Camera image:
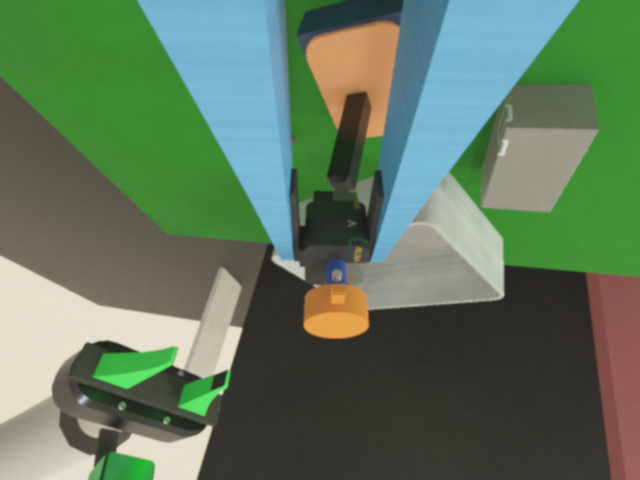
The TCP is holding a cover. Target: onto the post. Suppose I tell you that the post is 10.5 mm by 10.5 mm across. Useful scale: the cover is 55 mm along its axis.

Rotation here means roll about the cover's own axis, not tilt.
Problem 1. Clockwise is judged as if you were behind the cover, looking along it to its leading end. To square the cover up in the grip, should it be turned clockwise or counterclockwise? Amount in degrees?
0°
